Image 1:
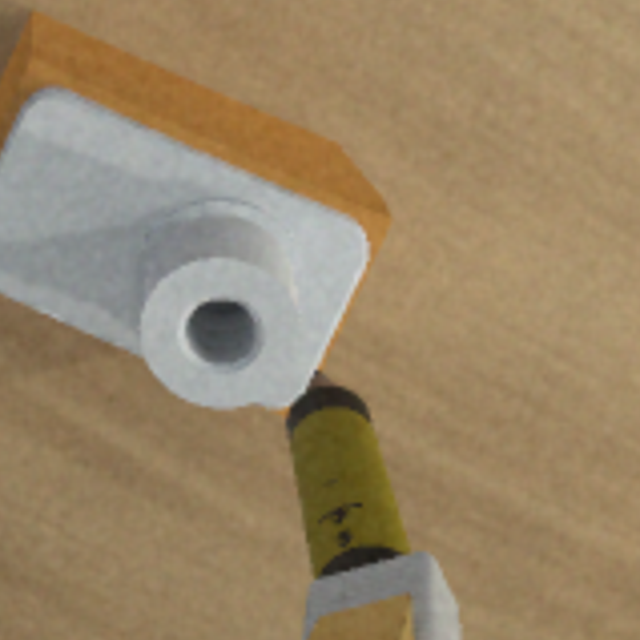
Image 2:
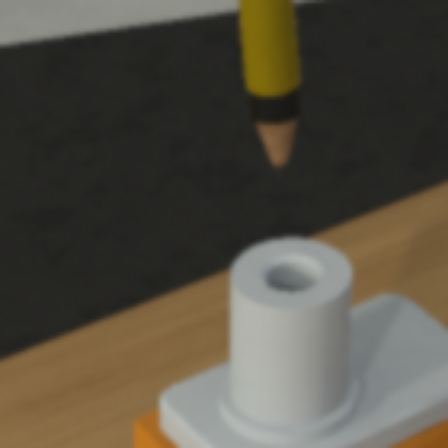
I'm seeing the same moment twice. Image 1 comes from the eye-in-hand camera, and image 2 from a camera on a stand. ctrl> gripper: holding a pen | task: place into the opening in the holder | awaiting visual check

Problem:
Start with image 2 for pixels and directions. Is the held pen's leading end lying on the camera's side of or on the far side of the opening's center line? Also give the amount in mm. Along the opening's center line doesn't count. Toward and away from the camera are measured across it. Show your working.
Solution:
Image 2: leading end at (281, 177), opening at (291, 273)
Image 1: leading end at (317, 373), opening at (221, 334)
Let g be the gap along the axis, d the offset away from image 2's camera, and s the offset to the right in image 2
s ≈ -2.1 mm
In image 2 it looks 16.2 mm out along the axis: 0.82 g + 0.58 d = 16.2
In image 1 it looks 11.1 mm across the axis (right is positive): -0.86 d - 0.52 s = 11.1
Solving: g = 28.0 mm, d = -11.6 mm
Final answer: Camera's side, 11.6 mm
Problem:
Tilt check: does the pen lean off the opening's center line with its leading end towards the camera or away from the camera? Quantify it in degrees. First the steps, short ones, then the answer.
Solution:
Leading end at (281, 177)
30 mm back along its center line: (268, 24)
If it were straight, that would be at (284, 25)
The difference has a component of 1.8 px away from the camera
At about 2.94 px/mm, that's 1.8 / 2.94 = 0.6 mm
Its back end leans asin(0.6 / 30) = 1° that way, so its leading end points towards the camera
Final answer: Towards, 1°
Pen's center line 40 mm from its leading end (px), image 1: (357, 544)
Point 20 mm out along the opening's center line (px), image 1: (221, 383)
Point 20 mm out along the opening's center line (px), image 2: (293, 179)
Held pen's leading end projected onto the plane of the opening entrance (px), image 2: (279, 312)
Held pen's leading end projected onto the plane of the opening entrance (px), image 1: (304, 306)
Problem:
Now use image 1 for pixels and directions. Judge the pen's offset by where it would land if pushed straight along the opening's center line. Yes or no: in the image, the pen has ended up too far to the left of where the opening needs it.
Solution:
No
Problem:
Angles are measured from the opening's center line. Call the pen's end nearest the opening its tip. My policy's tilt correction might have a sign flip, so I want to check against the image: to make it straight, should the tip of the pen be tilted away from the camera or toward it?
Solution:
The tip should be tilted away from the camera.
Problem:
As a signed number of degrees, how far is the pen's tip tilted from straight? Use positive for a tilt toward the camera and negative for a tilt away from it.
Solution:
+5°
